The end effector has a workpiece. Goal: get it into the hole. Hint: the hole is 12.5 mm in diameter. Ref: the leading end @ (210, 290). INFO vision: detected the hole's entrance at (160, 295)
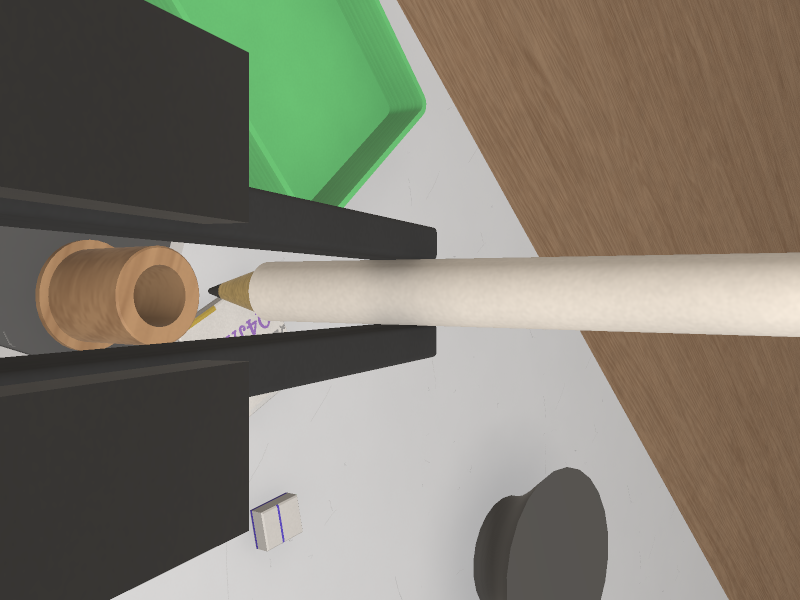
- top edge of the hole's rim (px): (160, 264)
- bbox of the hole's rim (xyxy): [133, 264, 185, 326]
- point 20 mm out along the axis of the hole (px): (225, 296)
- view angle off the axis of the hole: 36°
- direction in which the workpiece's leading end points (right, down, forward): [-0.81, -0.01, 0.58]
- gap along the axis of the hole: 14.3 mm
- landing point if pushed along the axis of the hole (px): (164, 291)
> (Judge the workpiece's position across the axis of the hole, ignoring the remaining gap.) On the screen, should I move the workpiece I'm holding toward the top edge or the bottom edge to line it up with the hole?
bottom
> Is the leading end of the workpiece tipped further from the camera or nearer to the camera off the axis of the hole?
nearer
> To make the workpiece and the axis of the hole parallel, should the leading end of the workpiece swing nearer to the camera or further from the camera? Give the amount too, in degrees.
further, 5°
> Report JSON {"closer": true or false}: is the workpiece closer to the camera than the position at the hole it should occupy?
{"closer": false}
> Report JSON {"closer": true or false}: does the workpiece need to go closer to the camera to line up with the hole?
{"closer": true}
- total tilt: 5°
